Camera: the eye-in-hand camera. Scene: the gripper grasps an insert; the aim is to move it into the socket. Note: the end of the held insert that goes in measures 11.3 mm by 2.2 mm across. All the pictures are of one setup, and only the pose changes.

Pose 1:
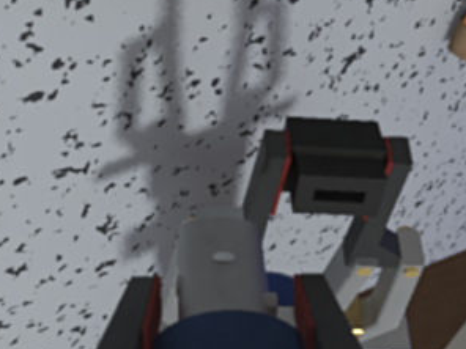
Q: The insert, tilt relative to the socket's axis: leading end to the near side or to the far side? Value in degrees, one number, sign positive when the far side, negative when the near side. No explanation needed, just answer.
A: -1
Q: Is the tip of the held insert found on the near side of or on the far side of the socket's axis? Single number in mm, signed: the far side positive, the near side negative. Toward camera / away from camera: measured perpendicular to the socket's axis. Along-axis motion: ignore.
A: -8.0
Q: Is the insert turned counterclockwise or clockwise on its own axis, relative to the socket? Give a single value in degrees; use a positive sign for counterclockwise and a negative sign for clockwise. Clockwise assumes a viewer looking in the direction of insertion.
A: 1
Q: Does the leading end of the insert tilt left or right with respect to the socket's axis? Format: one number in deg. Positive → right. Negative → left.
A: -1
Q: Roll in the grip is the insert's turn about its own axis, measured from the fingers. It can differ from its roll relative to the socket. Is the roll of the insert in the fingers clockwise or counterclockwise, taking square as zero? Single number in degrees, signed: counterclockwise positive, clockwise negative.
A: -5
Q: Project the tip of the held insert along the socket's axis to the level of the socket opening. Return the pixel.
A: [217, 187]

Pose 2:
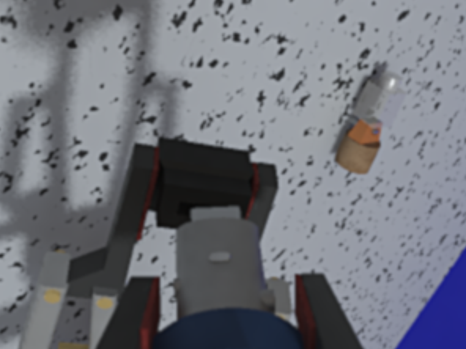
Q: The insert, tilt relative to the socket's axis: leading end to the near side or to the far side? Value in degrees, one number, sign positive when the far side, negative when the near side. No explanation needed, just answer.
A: -11
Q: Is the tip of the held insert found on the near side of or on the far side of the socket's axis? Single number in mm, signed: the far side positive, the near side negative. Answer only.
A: -4.1
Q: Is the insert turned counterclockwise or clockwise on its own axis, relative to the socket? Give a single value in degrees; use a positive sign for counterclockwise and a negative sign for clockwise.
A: 14
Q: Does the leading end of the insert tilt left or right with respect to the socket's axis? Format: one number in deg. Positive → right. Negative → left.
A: 3
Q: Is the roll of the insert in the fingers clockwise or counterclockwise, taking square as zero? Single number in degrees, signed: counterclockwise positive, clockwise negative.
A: 0
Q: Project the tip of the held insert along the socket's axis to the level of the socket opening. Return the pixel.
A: [212, 196]

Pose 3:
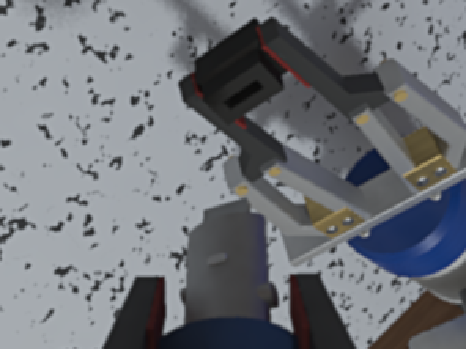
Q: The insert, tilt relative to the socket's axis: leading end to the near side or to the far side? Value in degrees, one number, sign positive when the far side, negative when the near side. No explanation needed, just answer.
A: -2
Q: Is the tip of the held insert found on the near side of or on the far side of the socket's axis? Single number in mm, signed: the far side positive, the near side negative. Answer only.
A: -10.6
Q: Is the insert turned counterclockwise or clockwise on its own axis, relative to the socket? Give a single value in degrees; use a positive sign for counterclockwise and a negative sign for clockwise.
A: -15
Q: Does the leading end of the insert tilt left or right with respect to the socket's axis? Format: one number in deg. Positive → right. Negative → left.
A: 3
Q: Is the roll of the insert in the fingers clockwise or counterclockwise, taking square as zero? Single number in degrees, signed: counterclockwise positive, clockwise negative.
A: 23
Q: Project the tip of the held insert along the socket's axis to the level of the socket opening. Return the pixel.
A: [218, 67]

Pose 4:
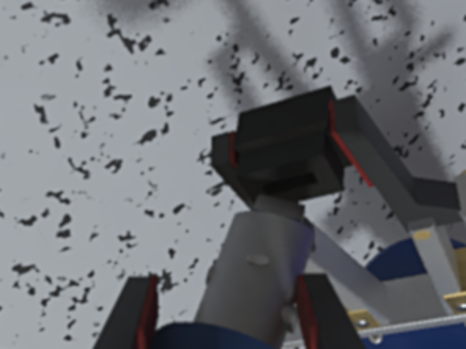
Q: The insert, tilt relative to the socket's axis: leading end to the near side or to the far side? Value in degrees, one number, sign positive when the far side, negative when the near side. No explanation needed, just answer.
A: -6
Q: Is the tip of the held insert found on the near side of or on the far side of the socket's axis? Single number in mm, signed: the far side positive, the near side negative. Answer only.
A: 2.4
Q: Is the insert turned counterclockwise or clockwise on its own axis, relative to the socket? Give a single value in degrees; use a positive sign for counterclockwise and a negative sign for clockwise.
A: -26
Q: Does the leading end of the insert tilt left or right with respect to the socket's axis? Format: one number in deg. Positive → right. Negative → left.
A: 10
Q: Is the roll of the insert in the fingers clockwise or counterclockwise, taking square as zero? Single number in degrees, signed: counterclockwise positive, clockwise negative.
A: 2
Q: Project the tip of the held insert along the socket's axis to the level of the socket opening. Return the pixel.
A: [283, 190]

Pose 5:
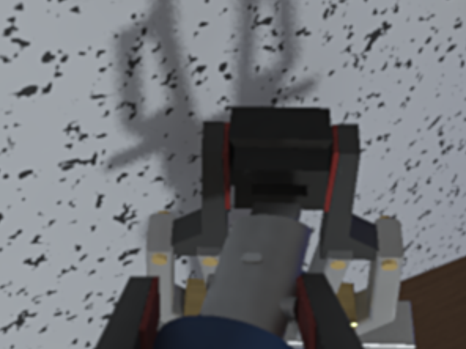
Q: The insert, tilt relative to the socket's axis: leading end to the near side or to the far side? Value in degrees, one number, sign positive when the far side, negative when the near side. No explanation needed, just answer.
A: -3
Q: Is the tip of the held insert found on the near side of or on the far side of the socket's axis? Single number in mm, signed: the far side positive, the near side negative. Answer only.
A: 1.6
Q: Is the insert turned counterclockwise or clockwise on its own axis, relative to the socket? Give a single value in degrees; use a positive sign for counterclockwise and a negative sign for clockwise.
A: 13
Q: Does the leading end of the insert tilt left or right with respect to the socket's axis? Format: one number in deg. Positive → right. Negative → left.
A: 14
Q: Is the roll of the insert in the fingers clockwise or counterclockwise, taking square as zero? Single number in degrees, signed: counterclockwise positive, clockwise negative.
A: 14
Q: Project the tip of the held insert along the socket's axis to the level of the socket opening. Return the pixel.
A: [277, 195]

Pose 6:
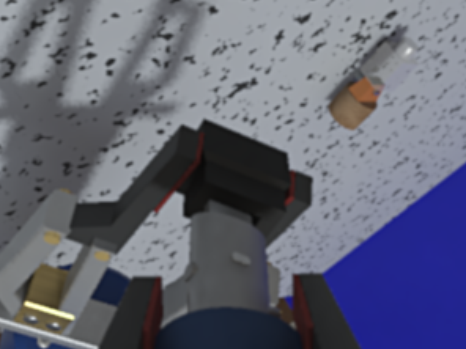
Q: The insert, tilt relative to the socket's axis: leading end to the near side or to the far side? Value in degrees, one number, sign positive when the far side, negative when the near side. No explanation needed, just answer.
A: 0
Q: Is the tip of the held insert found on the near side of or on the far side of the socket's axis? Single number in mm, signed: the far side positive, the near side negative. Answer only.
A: -3.4
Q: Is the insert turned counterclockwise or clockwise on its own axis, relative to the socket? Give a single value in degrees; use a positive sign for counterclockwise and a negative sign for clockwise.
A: -1
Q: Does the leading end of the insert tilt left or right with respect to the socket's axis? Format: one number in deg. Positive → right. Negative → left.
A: 0
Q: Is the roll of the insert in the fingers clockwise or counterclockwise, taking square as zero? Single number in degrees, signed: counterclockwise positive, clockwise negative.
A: -30
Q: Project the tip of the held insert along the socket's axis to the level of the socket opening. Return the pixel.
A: [228, 204]

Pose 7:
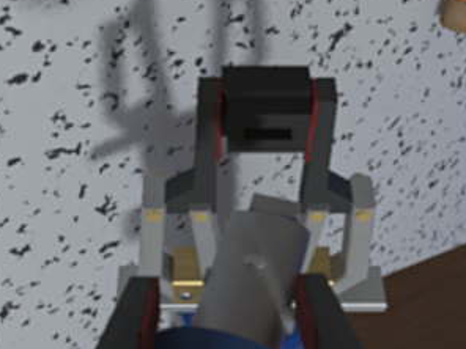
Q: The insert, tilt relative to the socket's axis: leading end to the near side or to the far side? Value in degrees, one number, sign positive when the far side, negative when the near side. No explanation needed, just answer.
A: -11
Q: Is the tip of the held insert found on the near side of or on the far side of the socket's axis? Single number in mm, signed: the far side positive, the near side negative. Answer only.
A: -3.2
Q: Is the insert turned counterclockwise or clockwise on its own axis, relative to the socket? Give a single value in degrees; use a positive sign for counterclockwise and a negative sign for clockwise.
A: 0
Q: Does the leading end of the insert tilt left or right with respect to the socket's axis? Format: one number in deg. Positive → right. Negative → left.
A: 19
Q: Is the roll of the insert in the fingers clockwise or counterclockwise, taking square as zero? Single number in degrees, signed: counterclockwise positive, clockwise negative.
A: 1
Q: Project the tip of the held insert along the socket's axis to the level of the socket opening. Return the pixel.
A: [270, 124]
